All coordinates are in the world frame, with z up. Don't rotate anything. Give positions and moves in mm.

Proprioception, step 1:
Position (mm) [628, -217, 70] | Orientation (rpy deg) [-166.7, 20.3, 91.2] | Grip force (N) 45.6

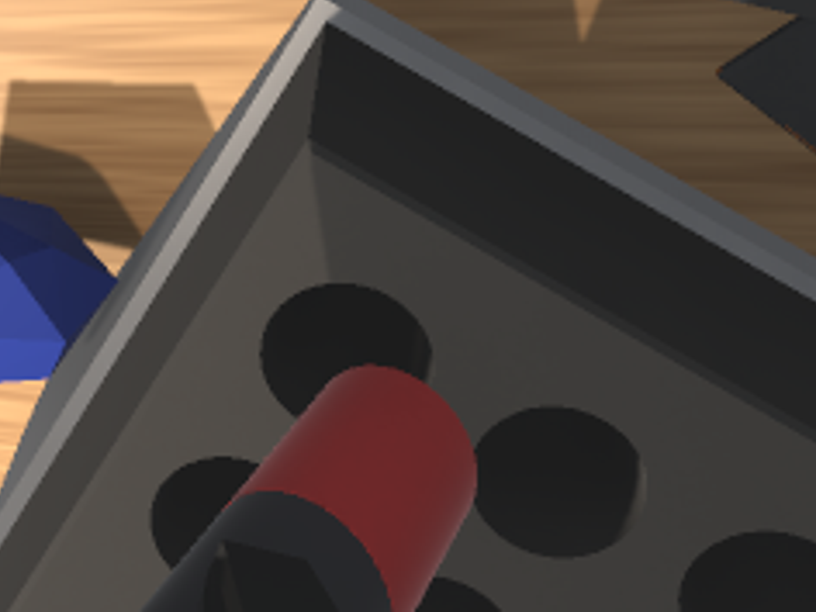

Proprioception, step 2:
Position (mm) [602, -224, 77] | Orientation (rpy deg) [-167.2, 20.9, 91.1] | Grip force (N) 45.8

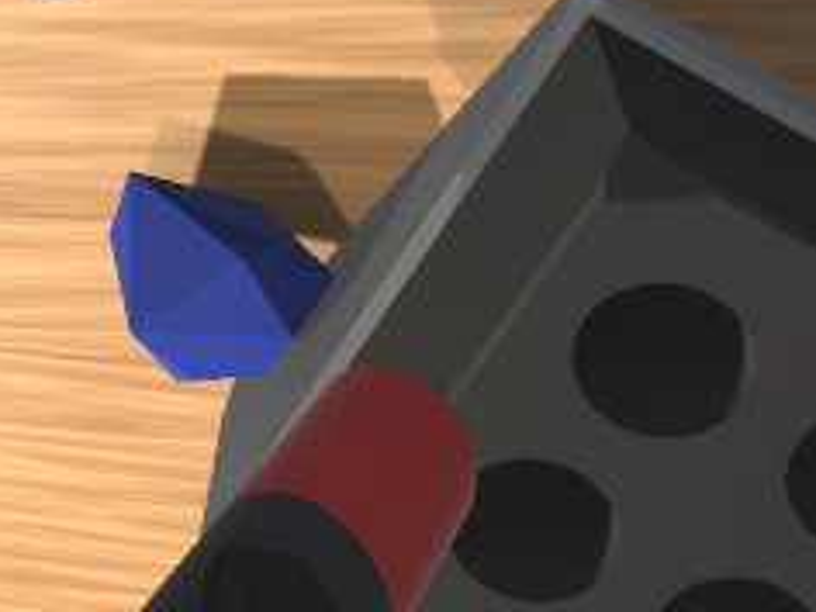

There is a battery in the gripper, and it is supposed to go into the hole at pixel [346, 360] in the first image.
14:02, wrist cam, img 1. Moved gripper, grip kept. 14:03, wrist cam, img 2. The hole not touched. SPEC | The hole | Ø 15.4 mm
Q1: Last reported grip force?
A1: 45.8 N
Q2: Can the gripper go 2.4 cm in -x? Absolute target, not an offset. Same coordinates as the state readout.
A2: [578, -224, 77]
